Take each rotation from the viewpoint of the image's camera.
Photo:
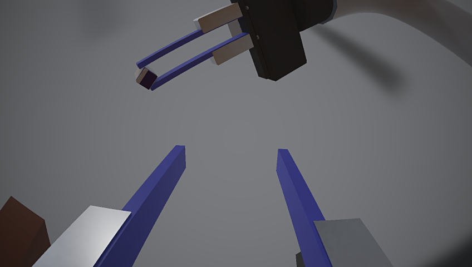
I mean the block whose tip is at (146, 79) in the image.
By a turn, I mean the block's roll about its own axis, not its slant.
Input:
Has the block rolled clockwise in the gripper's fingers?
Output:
no

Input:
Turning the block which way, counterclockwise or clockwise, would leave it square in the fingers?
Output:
clockwise
